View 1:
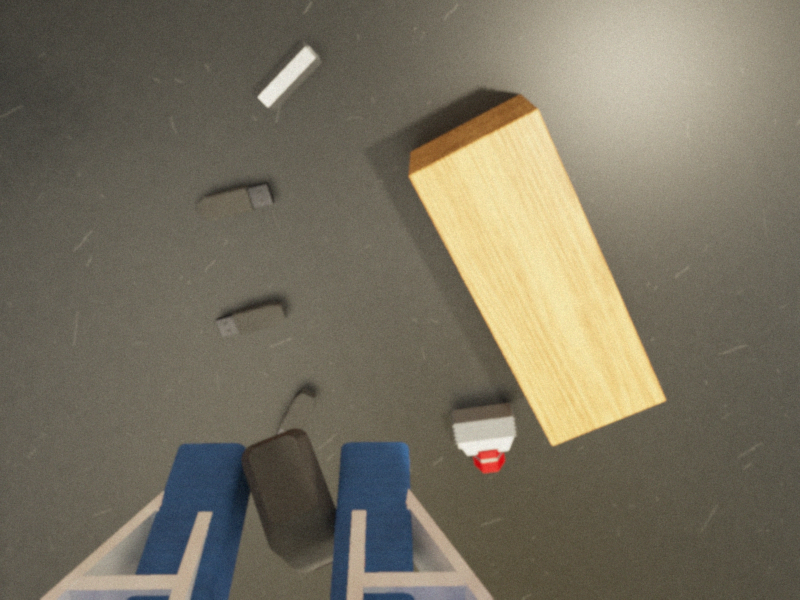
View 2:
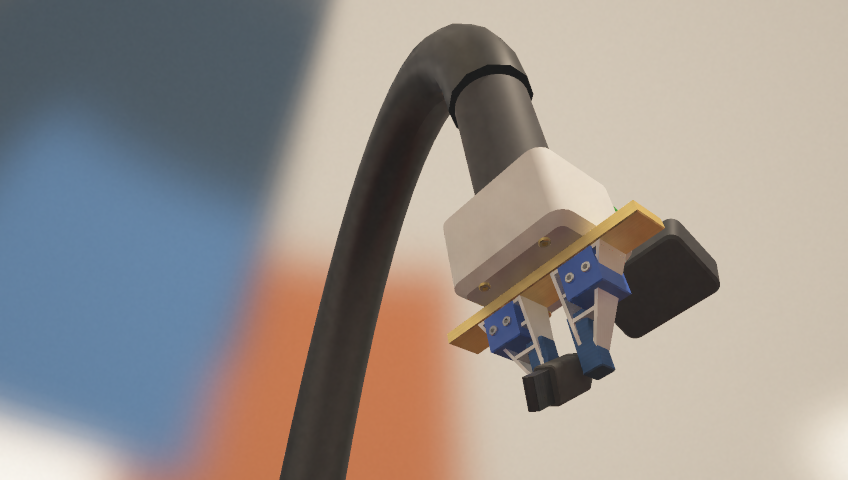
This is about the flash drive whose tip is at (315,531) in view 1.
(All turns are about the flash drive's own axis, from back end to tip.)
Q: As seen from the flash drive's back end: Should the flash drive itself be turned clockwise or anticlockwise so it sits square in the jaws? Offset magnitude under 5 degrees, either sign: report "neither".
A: clockwise
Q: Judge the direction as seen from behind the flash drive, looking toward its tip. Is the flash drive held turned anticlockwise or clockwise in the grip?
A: anticlockwise
